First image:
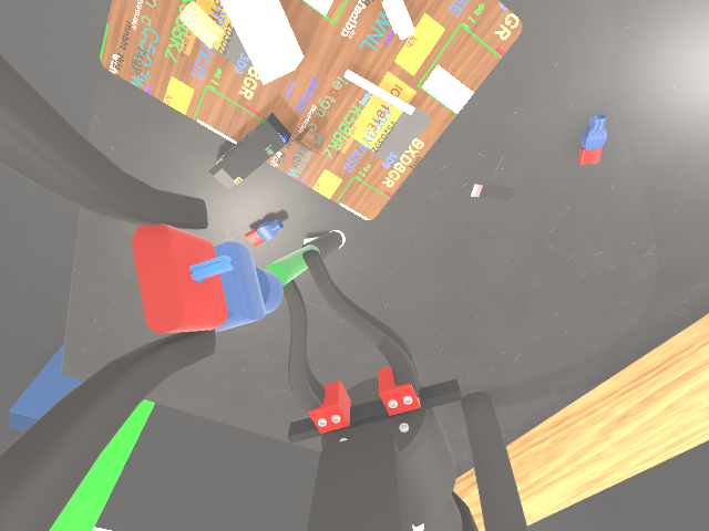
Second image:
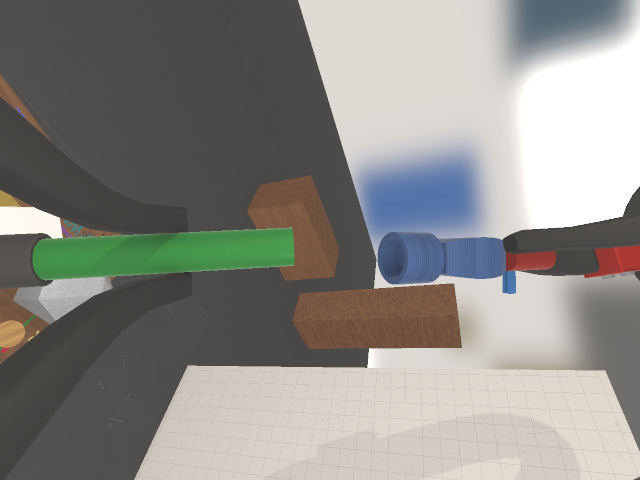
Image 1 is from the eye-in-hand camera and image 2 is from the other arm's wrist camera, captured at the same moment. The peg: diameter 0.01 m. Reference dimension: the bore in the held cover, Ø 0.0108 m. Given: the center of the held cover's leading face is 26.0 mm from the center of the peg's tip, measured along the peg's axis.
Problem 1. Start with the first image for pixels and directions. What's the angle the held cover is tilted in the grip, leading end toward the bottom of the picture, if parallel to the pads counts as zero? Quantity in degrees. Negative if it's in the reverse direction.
+10
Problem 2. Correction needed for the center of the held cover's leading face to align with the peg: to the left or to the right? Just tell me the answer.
left
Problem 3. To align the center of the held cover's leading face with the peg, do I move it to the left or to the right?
left
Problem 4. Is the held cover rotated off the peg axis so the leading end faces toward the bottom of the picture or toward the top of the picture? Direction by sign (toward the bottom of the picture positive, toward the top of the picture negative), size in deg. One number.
+17
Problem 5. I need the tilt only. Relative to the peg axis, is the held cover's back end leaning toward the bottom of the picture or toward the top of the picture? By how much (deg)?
up, 17°
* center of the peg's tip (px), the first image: (275, 275)
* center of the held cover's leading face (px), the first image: (262, 292)
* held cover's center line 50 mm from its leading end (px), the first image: (160, 276)
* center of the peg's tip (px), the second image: (292, 246)
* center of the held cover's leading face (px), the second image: (391, 258)
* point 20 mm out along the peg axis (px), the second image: (367, 242)
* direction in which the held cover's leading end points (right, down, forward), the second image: [-0.91, -0.01, -0.41]
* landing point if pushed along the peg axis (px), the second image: (293, 263)
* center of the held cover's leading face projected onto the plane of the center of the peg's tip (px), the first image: (286, 276)
